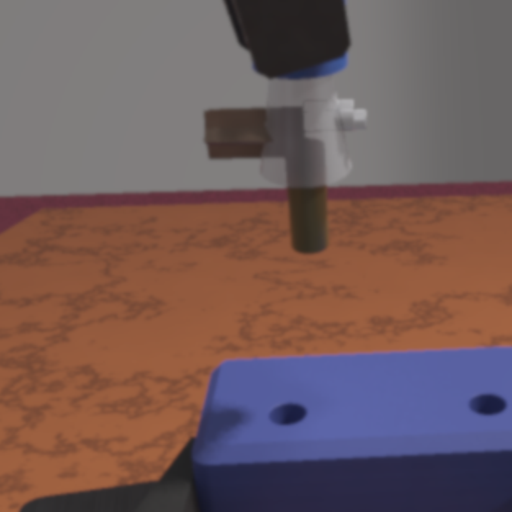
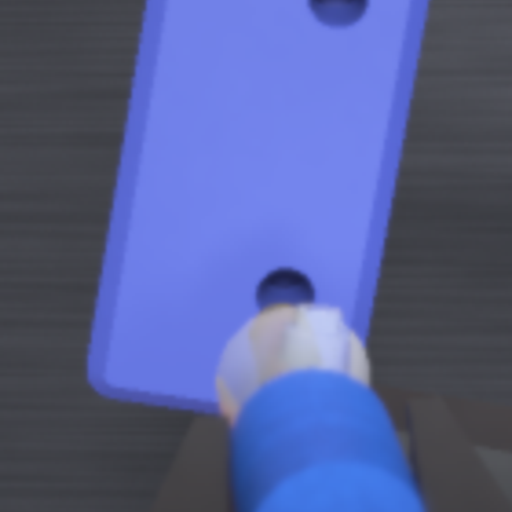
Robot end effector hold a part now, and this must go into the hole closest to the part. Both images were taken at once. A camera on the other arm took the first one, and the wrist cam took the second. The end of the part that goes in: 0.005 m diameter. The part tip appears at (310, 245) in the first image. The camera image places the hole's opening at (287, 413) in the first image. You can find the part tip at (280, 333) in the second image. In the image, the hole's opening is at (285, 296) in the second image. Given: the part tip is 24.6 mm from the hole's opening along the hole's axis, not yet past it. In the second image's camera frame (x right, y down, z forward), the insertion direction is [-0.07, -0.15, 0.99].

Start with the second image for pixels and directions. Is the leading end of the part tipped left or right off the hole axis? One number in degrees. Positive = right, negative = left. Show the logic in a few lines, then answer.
Leading end at (280, 333)
30 mm back along its center line: (320, 481)
If it were straight, that would be at (283, 484)
The difference has a component of 36.8 px right
At about 15.63 px/mm, that's 36.8 / 15.63 = 2.4 mm
Its rear end leans asin(2.4 / 30) = 5° that way, so its leading end points left
=> -5
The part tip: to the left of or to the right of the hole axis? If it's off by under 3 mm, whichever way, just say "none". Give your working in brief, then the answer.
Leading end at (280, 333), hole at (285, 296)
Gap along the axis ≈ 24.6 mm
Pushed straight in, it lands at (278, 245)
Its miss has a component of 5.4 px left
Scale that way ≈ 11.12 px/mm
Offset = 5.4 / 11.12 = 0.5 mm
=> none
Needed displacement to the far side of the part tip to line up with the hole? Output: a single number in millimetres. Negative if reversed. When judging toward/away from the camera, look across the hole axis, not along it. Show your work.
The second image: leading end at (280, 333), hole at (285, 296)
The first image: leading end at (310, 245), hole at (287, 413)
Let g be the gap along the axis, d the offset away from the second image's camera, and s the offset to the right in the second image
s ≈ -0.5 mm
In the second image it looks 2.8 mm out along the axis: 0.3 g + 0.95 d = 2.8
In the first image it looks 20.8 mm out along the axis: 0.83 g - 0.05 d - 0.56 s = 20.8
Solving: g = 24.4 mm, d = -4.8 mm
=> 4.8
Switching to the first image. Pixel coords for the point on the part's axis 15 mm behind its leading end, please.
(304, 137)
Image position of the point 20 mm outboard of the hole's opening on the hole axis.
(276, 283)
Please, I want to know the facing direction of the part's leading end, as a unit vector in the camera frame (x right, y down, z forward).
[0.01, 0.89, 0.46]
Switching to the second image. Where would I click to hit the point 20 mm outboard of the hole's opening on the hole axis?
(287, 372)
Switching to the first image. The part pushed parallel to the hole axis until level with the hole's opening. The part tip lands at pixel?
(321, 405)
